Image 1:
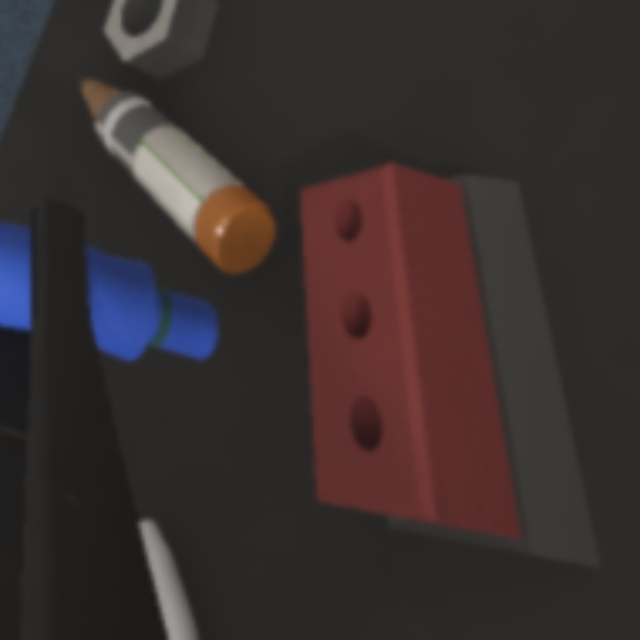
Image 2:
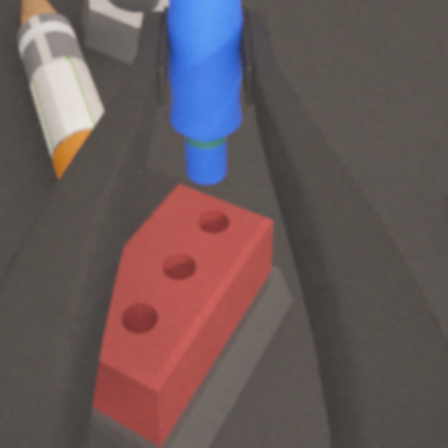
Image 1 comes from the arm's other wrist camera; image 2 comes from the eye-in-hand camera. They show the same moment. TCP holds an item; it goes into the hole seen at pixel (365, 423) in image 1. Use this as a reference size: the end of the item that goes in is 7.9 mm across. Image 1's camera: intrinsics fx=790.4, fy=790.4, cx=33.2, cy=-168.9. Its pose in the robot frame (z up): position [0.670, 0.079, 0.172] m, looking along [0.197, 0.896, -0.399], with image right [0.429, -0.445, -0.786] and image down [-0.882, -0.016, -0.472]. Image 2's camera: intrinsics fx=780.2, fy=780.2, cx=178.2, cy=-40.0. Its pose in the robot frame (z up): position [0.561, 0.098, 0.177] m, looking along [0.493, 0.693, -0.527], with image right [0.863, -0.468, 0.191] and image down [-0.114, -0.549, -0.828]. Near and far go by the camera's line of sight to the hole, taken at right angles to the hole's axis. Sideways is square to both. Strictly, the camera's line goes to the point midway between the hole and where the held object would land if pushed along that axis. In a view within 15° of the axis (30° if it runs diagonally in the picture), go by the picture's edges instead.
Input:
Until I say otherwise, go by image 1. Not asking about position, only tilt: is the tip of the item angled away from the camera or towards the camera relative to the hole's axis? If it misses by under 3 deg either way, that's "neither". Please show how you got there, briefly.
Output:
If it were straight, the item would be seen about 58° from end-on
It's seen about 60° from end-on
Its back end leans 60 - 58 = 2° away from the camera, so its tip points towards the camera
Answer: neither

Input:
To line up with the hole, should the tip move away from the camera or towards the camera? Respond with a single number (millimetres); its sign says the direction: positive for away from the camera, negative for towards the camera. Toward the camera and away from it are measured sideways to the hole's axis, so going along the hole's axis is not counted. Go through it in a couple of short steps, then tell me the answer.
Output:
Image 1: tip at [204, 330], hole at [365, 423]
Image 2: tip at [206, 171], hole at [139, 318]
Let g be the gap along the axis, d the offset away from image 1's camera, and s the offset downward in image 1
s ≈ -7.6 mm
In image 1 it looks 23.4 mm out along the axis: 0.76 g + 0.65 d + 0.02 s = 23.4
In image 2 it looks 14.7 mm across the axis (right is positive): -0.72 d - 0.69 s = 14.7
Solving: g = 42.2 mm, d = -13.1 mm
Answer: +13.1
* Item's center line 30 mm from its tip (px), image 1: [32, 280]
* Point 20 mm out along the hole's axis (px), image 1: [271, 401]
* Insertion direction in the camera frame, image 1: [0.91, 0.35, 0.22]
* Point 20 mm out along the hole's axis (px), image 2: [135, 250]
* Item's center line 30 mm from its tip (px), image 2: [204, 35]
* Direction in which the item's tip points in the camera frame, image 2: [0.02, 0.92, 0.38]
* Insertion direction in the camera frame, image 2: [0.02, 0.91, 0.42]
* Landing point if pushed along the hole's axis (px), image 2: [207, 325]
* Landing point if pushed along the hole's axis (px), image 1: [419, 383]
